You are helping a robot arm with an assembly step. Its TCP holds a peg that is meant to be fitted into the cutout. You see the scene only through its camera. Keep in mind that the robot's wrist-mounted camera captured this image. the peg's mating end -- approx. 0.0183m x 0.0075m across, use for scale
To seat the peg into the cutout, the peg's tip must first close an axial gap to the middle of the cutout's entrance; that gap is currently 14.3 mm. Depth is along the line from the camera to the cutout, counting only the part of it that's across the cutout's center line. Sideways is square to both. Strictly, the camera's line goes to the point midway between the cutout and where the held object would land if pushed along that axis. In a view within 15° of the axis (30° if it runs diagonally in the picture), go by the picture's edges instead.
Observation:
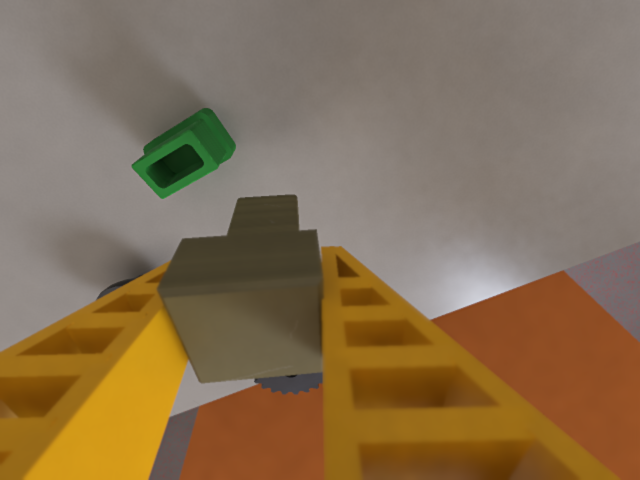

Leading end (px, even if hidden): (268, 205)
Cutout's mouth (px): (174, 167)
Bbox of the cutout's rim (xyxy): [142, 141, 206, 190]
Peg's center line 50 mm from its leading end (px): (253, 339)
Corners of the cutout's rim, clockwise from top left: (142, 169), (188, 141), (206, 164), (161, 190)
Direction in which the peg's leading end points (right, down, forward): [-0.08, -0.57, 0.82]
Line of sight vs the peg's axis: 28°
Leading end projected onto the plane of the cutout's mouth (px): (272, 185)
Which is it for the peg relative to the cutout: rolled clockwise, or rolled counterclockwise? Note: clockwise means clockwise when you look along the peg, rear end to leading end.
Clockwise
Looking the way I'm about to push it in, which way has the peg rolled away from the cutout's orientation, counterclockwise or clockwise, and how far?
Clockwise, 26°.
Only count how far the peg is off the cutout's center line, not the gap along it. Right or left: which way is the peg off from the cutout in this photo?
It's off to the right.
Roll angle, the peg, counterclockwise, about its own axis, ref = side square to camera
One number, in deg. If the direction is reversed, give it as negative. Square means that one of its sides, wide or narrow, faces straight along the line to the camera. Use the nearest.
13
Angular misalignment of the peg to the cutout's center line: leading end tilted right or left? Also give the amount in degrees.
Left, 2°
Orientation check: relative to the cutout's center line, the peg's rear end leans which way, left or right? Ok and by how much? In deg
Right, 2°
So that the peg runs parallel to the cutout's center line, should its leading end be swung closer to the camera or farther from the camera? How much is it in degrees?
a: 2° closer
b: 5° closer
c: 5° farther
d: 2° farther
a
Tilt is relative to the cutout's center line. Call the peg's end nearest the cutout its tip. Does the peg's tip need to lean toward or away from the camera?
It needs to lean toward the camera.
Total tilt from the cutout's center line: 2°
